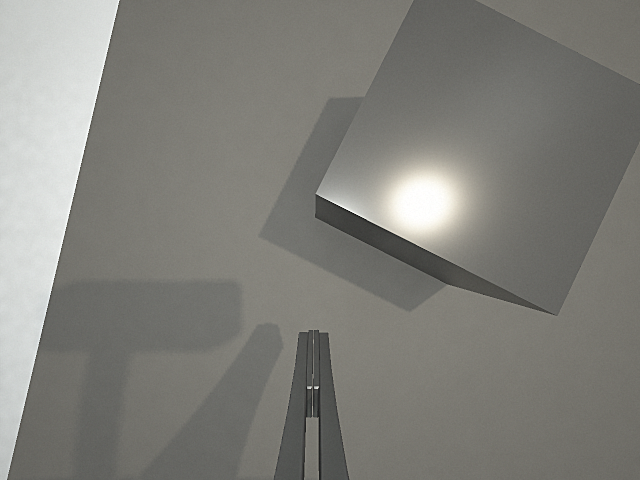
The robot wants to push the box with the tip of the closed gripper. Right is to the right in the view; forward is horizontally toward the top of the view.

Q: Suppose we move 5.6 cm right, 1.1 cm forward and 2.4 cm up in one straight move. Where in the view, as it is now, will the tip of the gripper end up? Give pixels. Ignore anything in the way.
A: (511, 334)

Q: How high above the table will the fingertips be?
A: 7.7 cm

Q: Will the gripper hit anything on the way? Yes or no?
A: No
